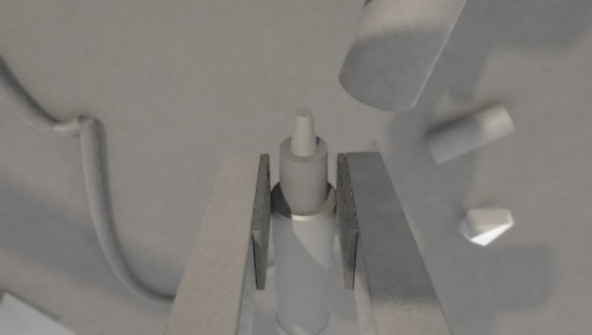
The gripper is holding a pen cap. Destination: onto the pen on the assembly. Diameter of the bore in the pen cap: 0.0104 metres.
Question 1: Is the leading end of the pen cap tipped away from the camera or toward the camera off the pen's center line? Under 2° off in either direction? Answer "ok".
Toward

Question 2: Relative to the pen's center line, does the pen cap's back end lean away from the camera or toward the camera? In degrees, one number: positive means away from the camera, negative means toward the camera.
3

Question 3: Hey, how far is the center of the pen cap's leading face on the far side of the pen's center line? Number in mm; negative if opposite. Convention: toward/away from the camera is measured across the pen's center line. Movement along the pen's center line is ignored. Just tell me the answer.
1.6

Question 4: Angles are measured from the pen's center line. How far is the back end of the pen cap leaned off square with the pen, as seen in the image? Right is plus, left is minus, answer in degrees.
15°
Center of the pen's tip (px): (303, 112)
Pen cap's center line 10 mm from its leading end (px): (400, 33)
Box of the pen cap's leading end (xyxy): [337, 68, 414, 113]
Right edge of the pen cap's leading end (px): (414, 100)
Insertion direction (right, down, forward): [0.01, 0.76, 0.65]
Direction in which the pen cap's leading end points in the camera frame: [-0.25, 0.75, 0.61]
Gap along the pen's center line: 4.2 mm
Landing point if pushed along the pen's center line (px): (373, 110)
